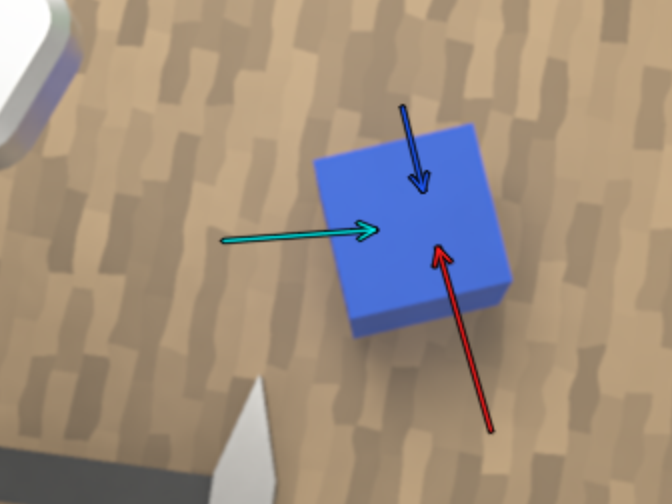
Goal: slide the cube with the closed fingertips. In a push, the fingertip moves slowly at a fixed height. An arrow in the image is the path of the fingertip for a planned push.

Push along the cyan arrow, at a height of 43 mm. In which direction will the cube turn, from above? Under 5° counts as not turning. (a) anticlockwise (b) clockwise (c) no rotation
c

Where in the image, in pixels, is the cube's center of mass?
(410, 235)

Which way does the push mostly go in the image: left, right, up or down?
right

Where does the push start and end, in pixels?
From (223, 240) to (374, 229)
